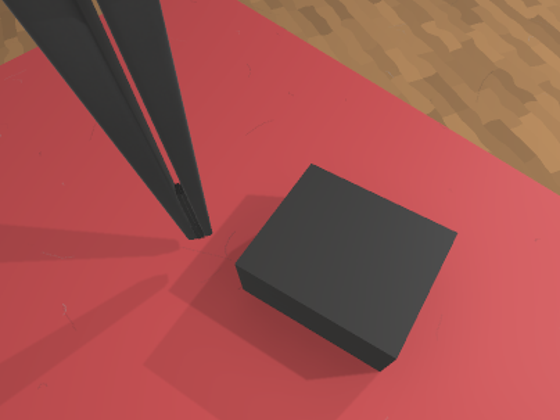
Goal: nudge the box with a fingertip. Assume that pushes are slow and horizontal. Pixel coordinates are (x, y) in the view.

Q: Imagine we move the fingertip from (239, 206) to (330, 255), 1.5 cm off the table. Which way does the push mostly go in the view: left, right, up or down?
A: right

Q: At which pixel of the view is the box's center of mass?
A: (344, 263)

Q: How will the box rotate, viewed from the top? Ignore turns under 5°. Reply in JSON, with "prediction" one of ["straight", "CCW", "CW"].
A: {"prediction": "straight"}
